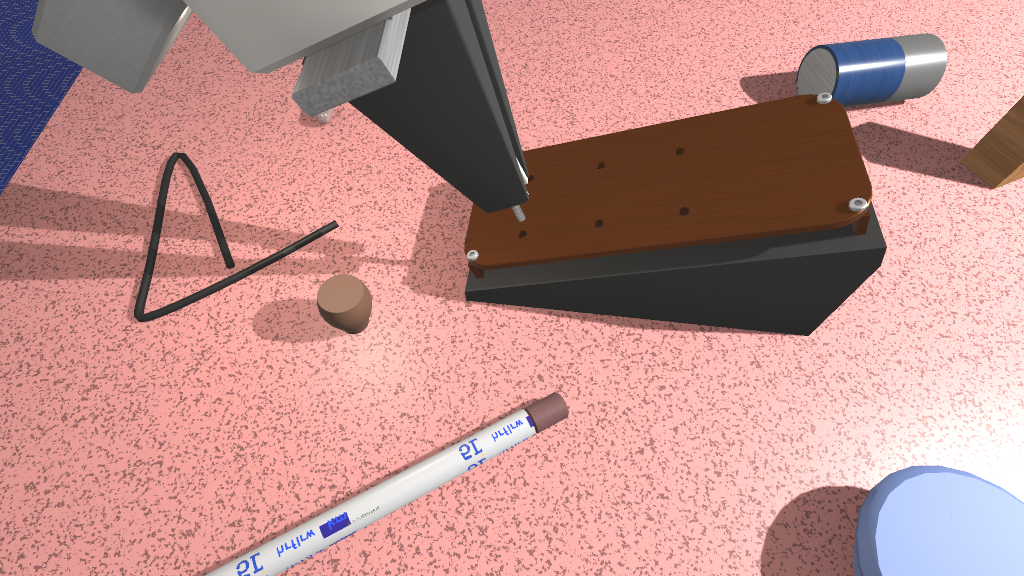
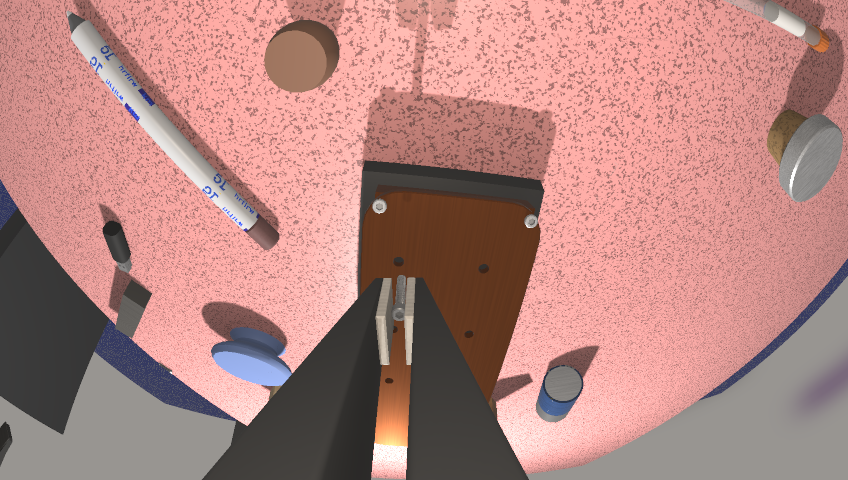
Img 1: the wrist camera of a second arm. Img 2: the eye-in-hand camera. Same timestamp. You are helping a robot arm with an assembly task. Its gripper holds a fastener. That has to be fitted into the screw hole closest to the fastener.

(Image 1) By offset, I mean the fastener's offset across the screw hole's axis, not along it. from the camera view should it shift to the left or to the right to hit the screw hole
to the left
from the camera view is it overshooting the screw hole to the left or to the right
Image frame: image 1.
to the right
